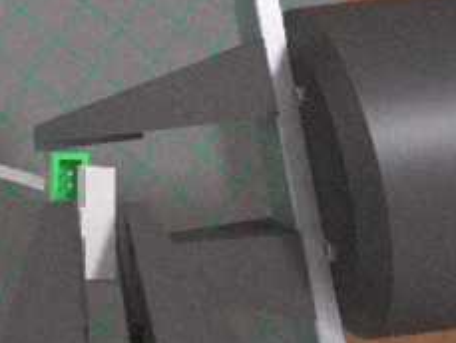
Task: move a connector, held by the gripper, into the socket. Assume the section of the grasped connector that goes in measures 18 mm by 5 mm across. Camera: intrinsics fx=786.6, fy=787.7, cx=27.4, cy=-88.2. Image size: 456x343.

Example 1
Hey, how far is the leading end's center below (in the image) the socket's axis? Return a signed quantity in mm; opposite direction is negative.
-0.2
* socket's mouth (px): [70, 202]
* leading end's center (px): [89, 211]
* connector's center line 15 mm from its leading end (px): [99, 222]
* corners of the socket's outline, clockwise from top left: [58, 159], [83, 159], [83, 247], [57, 247]
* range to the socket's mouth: 19.0 cm
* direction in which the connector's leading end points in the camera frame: [-0.06, 0.24, 0.97]
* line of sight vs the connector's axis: 10 degrees
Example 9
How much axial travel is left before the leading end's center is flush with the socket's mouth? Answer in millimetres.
Hard to tell when looking along the axis: probably 6 to 26 mm. A side view would help.
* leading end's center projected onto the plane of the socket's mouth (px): [79, 202]
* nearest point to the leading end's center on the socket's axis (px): [79, 212]
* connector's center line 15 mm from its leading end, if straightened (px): [100, 222]
